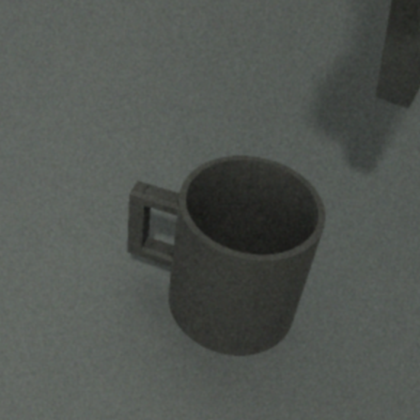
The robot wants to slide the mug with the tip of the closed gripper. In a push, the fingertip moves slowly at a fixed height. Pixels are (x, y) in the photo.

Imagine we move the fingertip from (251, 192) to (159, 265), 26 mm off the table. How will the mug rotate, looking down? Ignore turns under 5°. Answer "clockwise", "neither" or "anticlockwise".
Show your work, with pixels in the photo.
In the photo, it goes mostly left.
The center of mass is at (227, 259). Projected to the push's height, it's at (225, 270).
The push's line passes above the center of mass.
Pushing left, above the center of mass, turns it counterclockwise.
Answer: anticlockwise
